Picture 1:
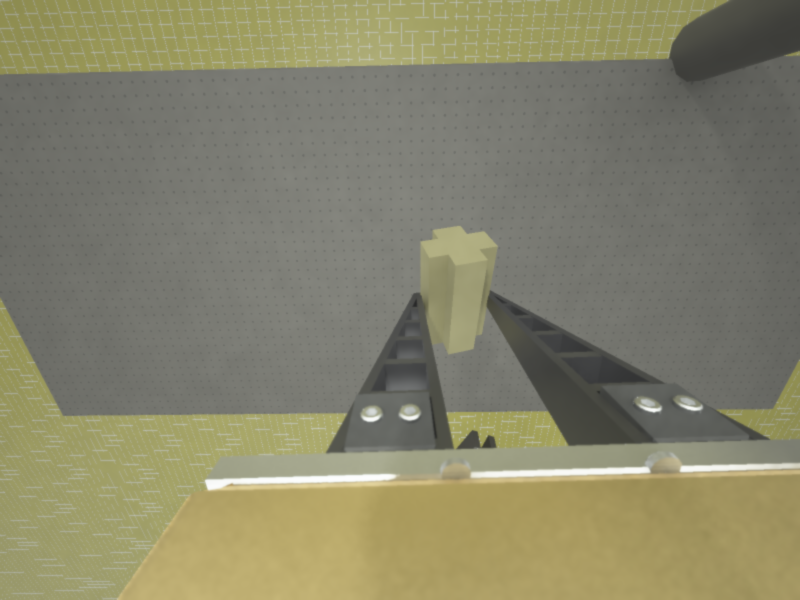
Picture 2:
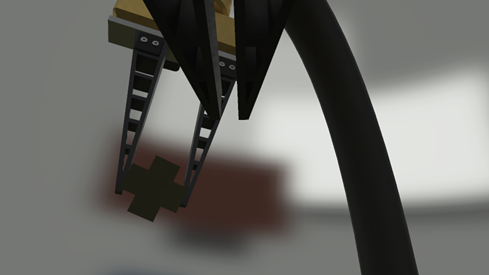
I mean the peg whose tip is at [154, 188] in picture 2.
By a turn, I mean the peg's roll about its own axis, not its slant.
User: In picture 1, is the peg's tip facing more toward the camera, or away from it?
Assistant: Away
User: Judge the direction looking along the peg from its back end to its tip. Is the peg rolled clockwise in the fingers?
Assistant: No
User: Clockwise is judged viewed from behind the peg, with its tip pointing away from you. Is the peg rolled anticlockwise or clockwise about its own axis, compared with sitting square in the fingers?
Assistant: Anticlockwise
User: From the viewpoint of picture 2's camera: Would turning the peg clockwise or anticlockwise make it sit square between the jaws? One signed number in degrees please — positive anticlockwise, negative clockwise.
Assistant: 12
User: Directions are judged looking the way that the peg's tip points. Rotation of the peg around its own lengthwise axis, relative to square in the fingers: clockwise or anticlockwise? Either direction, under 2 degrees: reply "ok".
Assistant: Anticlockwise
